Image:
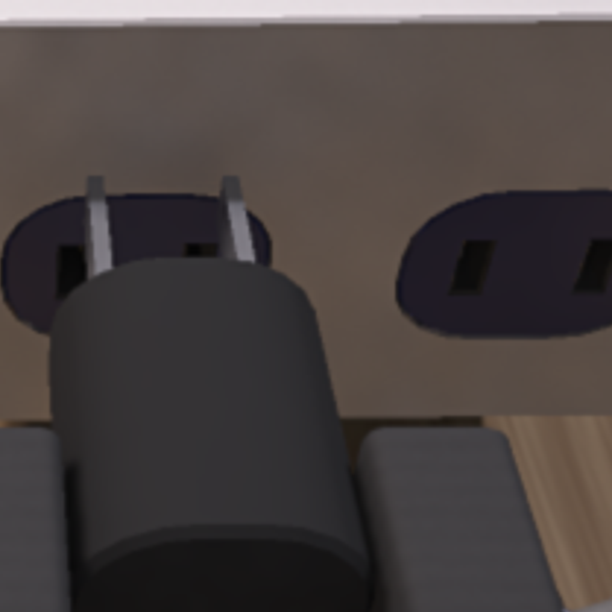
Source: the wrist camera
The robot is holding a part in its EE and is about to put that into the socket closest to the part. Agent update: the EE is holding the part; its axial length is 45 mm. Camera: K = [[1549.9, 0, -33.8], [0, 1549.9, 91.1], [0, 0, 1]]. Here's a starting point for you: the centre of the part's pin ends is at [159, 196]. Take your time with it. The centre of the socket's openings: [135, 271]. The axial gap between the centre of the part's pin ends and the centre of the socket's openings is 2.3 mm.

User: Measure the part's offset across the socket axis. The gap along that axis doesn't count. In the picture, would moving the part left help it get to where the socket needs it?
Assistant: Yes
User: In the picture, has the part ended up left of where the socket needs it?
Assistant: No
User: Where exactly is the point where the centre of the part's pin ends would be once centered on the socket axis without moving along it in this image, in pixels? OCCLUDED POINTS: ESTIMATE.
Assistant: [137, 288]
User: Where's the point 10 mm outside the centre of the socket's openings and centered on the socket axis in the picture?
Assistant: [143, 347]
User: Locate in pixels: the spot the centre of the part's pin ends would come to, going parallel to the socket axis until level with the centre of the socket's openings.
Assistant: [157, 179]
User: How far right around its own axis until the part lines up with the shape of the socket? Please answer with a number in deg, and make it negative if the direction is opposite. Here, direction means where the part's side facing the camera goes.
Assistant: -0.8
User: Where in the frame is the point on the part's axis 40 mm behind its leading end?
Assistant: [209, 566]
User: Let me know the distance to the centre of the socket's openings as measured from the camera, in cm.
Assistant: 16.0 cm
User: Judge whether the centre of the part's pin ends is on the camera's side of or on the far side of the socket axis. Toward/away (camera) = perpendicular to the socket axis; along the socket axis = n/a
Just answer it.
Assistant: Camera's side
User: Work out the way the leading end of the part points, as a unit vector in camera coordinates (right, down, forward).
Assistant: [0.00, -0.65, 0.76]
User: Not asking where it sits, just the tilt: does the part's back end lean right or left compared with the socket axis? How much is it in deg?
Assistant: 0.0°
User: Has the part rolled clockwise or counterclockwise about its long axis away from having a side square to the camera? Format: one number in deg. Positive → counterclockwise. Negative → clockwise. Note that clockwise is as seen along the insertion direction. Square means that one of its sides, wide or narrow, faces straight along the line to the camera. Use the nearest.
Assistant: -10.1
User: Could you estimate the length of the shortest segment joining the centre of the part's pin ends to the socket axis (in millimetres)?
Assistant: 13 mm
